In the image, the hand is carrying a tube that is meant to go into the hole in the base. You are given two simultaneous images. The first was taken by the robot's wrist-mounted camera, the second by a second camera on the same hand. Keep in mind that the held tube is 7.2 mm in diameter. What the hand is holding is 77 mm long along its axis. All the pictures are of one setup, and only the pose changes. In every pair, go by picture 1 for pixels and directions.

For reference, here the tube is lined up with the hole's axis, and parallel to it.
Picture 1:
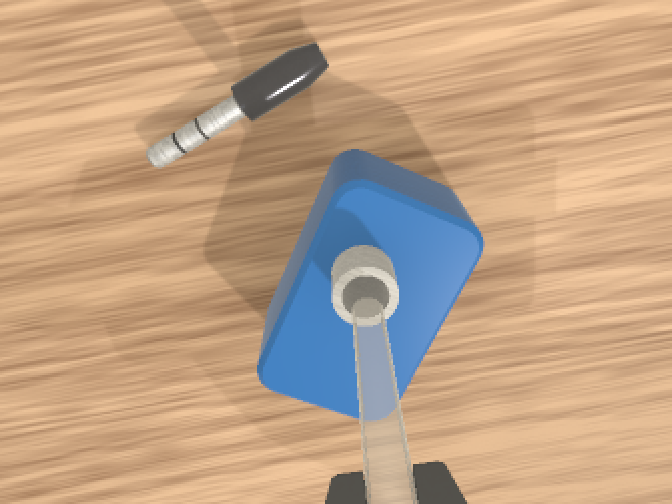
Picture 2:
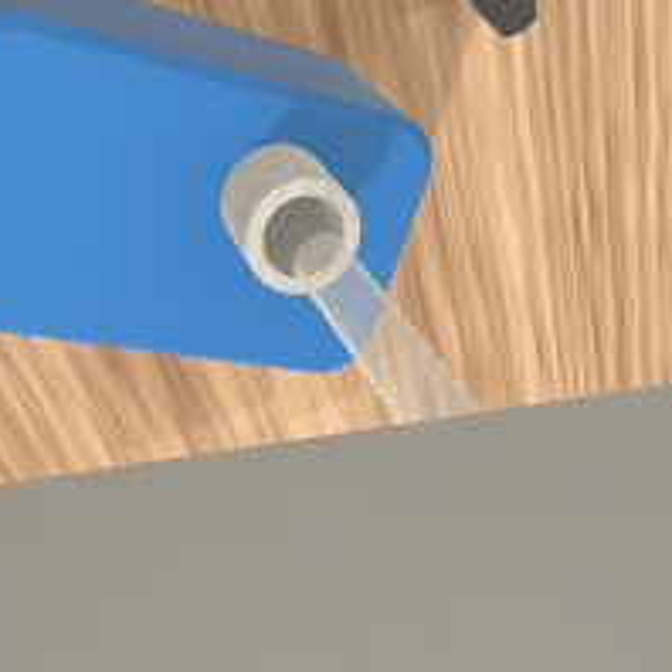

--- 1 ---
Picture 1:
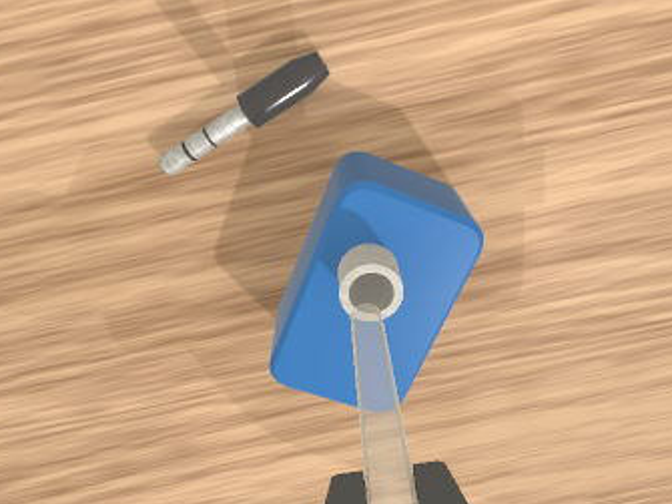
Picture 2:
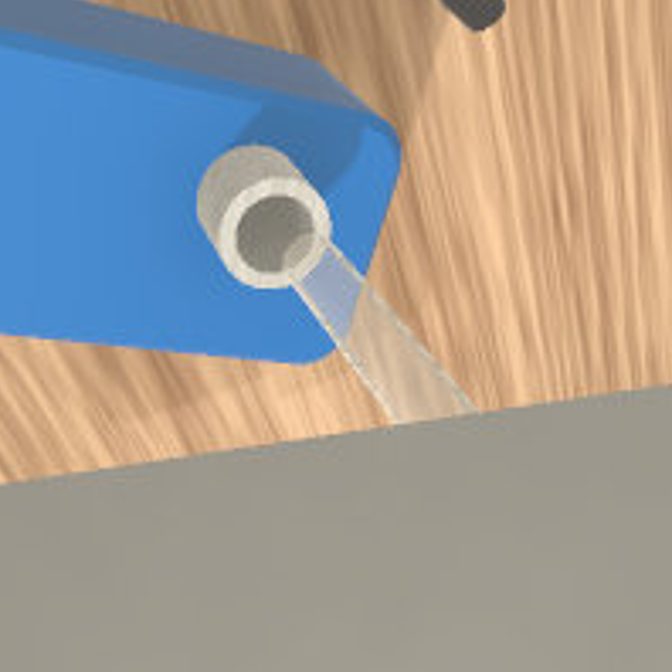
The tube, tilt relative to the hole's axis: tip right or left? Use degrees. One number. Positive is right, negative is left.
0

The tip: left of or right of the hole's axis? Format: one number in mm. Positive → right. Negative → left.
-2

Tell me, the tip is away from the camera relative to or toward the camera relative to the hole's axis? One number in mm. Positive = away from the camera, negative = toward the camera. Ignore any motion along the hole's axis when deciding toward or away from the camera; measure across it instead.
-1

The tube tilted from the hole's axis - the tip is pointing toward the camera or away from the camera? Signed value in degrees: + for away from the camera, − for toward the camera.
2

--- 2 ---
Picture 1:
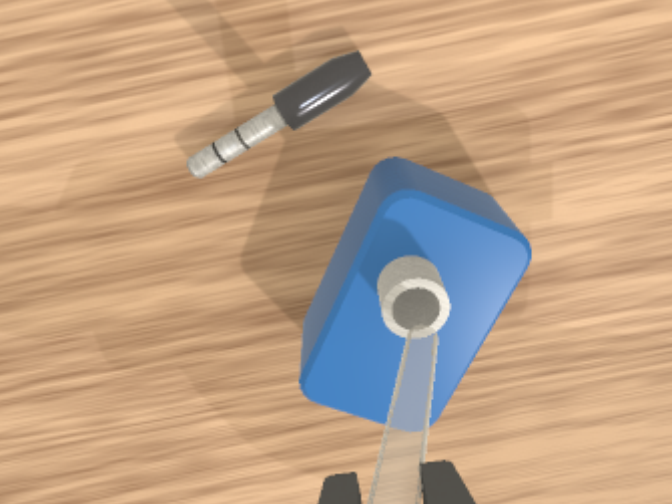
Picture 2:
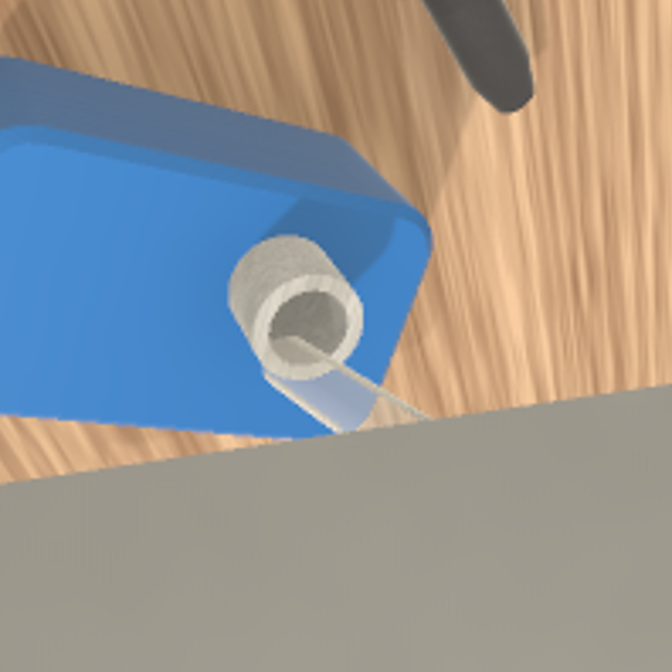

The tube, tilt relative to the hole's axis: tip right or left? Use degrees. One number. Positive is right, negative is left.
10

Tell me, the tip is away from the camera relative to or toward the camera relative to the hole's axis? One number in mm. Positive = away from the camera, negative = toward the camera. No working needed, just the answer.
5

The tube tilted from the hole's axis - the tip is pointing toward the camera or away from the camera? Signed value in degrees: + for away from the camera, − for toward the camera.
11
